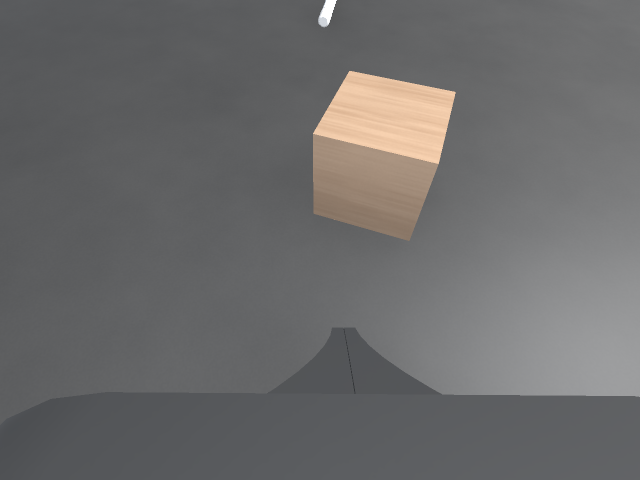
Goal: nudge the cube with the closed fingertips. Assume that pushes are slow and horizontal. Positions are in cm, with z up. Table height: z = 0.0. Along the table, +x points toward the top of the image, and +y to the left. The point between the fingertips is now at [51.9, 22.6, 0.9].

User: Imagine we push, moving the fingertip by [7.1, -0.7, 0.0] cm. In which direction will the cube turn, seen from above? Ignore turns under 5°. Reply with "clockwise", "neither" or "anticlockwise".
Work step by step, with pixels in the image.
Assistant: The push goes from [342, 340] to [353, 176].
In the image, it goes mostly up.
The center of mass is at [379, 156]. Projected to the push's height, it's at [375, 178].
The push's line passes left of the center of mass.
Pushing up, left of the center of mass, turns it clockwise.
Answer: clockwise

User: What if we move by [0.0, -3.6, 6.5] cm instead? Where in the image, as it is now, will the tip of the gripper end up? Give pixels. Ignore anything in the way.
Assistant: [600, 199]
